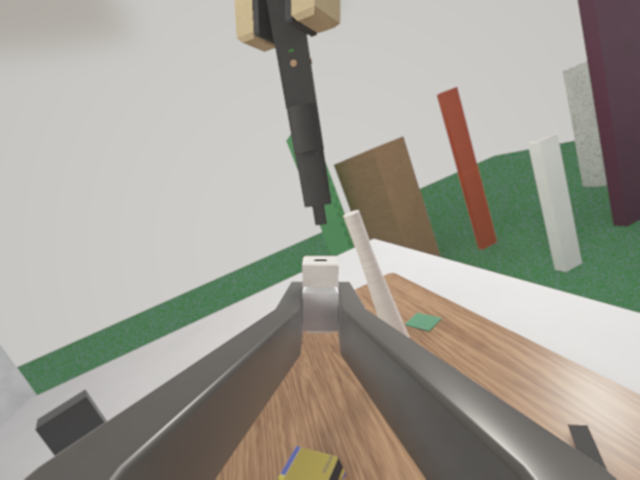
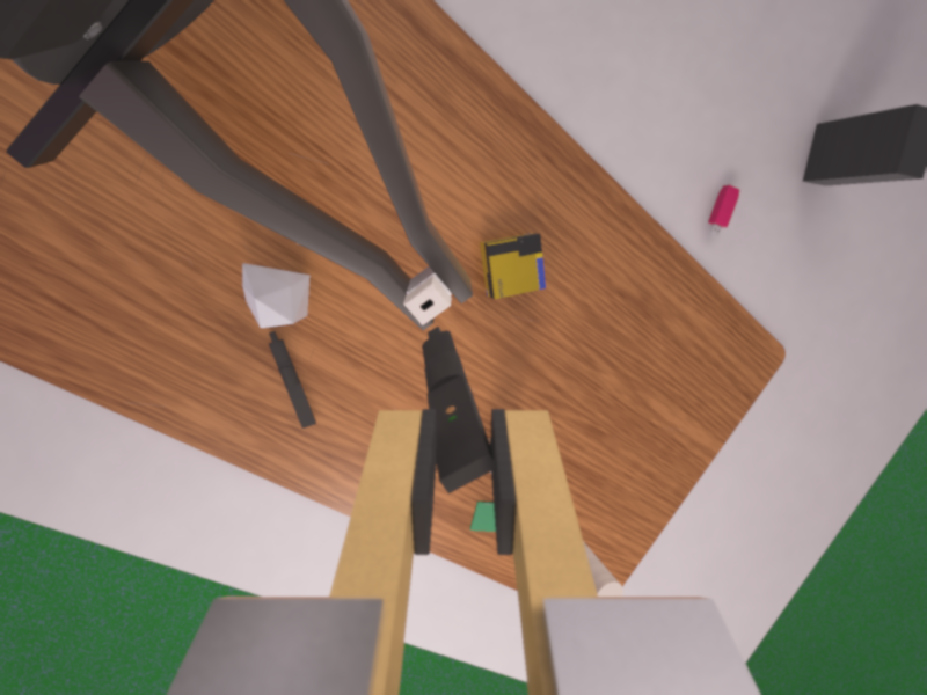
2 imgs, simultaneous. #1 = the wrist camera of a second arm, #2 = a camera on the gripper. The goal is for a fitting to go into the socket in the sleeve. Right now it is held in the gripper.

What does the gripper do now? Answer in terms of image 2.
Swing the fitting's rear end 7.2 deg left and 5.9 deg to the far side, pivoting on its tip. Twist it 8.9 deg counterclockwise, as seen from its rear end. Shift the fitting 3.2 mm left and 3.3 mm to the near side. Then slide it straight in.
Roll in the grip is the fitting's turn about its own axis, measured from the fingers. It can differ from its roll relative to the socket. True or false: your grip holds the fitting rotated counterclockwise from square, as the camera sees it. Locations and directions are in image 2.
True
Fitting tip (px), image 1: (321, 224)
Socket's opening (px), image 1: (320, 260)
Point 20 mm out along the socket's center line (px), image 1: (320, 195)
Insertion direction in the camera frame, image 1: [0.00, 0.97, 0.24]
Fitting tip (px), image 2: (434, 331)
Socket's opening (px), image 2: (427, 305)
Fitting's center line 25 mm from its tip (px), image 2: (443, 369)
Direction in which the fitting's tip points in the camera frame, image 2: [-0.14, -0.38, 0.91]
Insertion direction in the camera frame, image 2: [0.00, -0.46, 0.89]
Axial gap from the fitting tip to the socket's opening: 10.5 mm
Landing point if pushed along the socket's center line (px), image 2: (436, 316)
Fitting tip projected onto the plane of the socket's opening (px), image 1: (321, 256)
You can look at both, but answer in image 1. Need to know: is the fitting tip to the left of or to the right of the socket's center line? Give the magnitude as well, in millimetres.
0.2 mm right
